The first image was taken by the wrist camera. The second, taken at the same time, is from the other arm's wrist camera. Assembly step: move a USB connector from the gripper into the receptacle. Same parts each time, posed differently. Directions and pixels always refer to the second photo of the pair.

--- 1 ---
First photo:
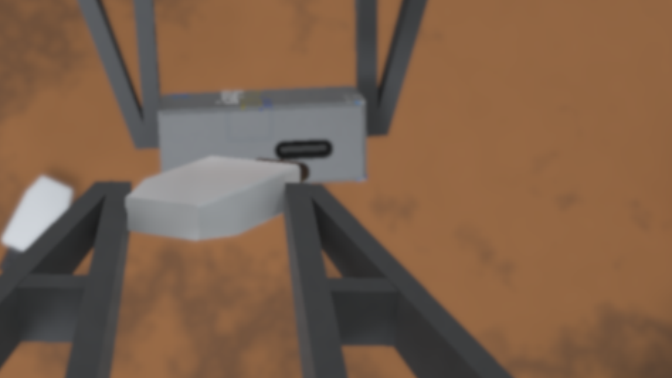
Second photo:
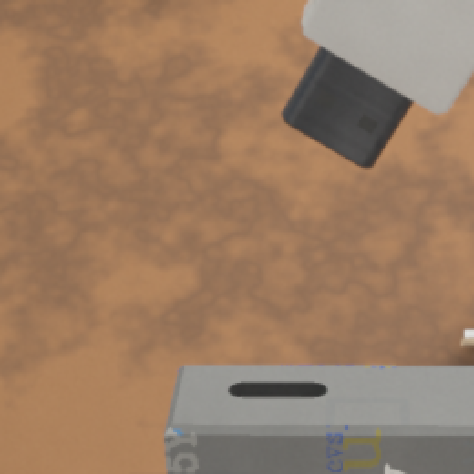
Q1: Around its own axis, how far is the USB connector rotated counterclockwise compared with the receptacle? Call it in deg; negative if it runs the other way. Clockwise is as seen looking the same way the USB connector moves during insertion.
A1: -1
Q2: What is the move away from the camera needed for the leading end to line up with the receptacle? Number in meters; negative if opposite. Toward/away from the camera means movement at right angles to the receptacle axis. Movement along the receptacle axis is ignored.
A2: 0.0026
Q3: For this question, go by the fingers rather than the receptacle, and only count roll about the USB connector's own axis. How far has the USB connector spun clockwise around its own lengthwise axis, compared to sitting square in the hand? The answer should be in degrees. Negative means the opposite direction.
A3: -2
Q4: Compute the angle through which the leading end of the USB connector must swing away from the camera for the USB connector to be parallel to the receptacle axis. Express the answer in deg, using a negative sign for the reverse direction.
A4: -3
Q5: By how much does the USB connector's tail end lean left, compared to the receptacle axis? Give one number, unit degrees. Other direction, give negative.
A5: -31
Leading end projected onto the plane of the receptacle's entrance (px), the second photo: (328, 403)

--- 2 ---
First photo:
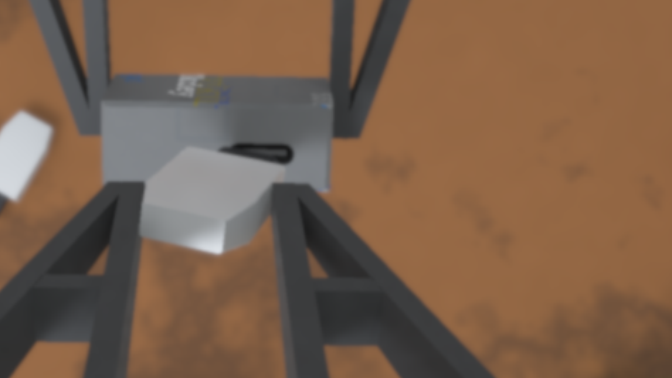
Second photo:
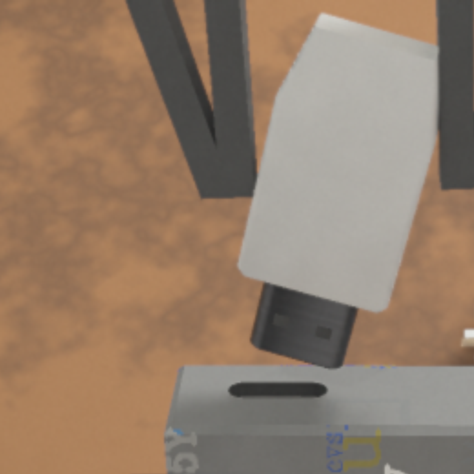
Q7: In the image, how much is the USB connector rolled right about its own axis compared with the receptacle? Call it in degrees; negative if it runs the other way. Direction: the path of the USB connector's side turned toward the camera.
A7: -6
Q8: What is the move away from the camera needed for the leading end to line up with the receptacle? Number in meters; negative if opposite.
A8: 0.0005
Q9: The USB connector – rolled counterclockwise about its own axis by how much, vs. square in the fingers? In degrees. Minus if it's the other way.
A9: -6
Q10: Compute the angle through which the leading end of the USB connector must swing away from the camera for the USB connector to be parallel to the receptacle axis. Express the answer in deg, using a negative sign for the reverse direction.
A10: -2
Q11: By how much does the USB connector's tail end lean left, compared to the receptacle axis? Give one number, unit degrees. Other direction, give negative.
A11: -14
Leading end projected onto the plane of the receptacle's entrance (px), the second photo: (296, 392)

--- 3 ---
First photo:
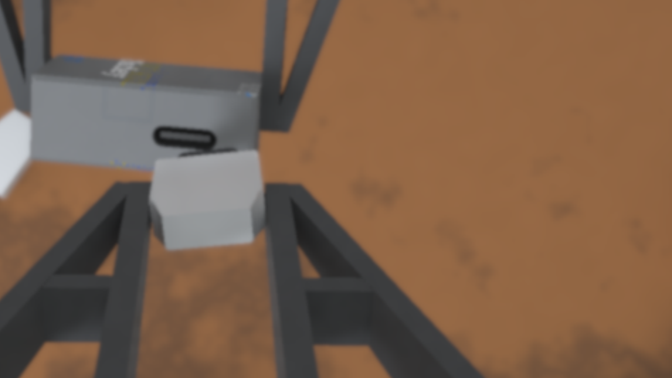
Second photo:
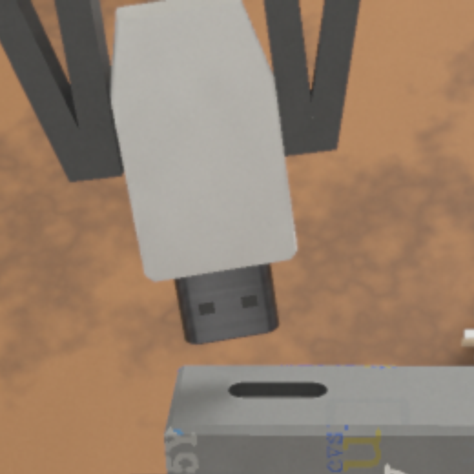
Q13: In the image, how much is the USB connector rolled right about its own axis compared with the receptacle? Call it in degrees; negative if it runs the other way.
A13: 10
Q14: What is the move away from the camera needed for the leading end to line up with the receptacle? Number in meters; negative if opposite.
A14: -0.0015
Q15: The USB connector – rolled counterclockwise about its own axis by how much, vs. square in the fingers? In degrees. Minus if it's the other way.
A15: 6
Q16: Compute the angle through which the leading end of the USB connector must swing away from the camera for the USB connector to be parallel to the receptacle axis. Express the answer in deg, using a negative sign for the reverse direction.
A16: 1
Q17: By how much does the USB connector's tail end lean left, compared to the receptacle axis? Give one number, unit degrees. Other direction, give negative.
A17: 6
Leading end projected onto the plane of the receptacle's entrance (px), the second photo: (234, 383)

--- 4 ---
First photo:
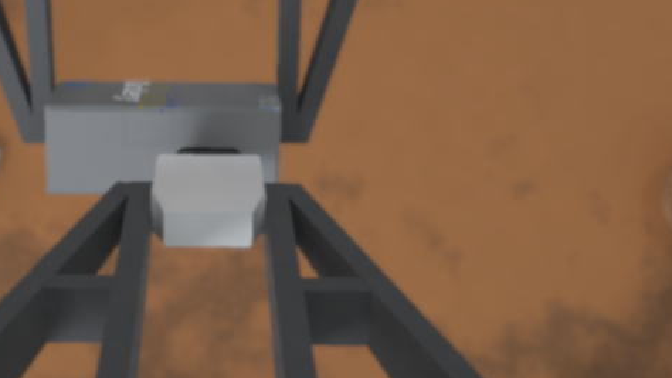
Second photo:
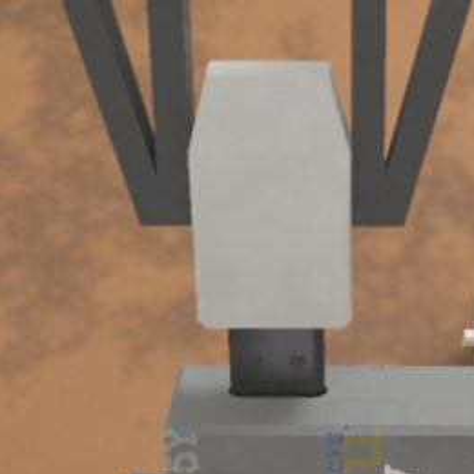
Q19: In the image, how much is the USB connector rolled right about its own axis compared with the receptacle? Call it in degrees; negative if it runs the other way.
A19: 0
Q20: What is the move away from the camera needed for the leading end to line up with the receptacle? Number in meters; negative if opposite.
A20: 0.0000
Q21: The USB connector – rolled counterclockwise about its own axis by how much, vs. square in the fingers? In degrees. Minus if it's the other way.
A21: 0
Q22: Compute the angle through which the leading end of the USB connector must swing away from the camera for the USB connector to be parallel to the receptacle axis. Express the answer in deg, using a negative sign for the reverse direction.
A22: 0
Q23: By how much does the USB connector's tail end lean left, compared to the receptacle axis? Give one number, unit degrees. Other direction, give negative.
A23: 0
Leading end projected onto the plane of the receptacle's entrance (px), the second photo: (277, 389)
